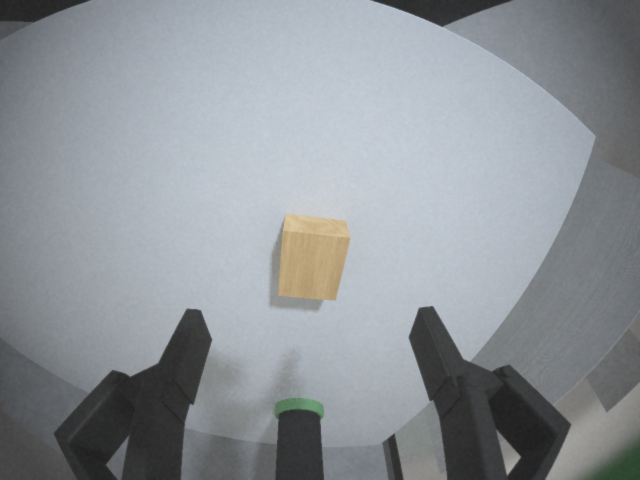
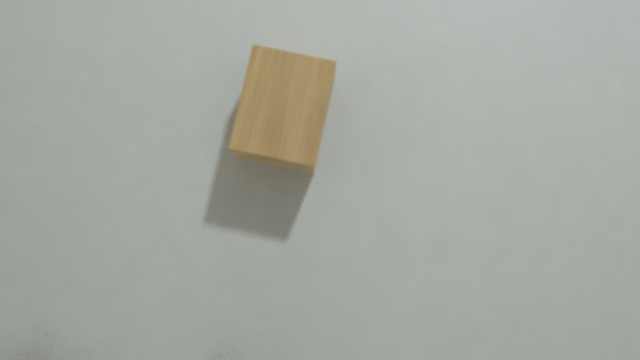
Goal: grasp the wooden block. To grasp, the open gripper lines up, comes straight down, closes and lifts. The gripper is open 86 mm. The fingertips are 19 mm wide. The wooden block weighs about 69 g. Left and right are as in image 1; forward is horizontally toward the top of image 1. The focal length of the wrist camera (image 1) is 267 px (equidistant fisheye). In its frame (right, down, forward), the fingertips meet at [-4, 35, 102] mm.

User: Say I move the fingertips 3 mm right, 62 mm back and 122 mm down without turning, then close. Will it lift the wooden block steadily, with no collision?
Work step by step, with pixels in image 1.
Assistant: Open fingertips: [266, 271] and [361, 270]
Their height above the table: 21 mm
Way in: clear.
The fingers overlap it by 11 mm from their tips.
Width at the pads: 54 mm
Once gripped, the pads press on it about 5° from head-on.
Weight: about 69 g
Center of mass: [311, 258], 10 mm horizontally from the middle of where it's gripped
The pads can hold that.
Answer: Yes

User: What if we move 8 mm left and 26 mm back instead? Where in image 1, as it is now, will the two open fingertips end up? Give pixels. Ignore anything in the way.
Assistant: [208, 359] and [385, 360]

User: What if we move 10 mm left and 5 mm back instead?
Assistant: [189, 331] and [388, 332]

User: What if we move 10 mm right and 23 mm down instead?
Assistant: [239, 290] and [417, 287]

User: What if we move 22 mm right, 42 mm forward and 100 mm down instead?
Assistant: [275, 160] and [404, 163]

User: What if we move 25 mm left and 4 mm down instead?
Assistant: [161, 314] and [353, 320]

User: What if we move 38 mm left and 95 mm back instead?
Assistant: [197, 409] and [321, 417]

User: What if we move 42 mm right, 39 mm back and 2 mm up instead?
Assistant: [310, 379] and [465, 362]
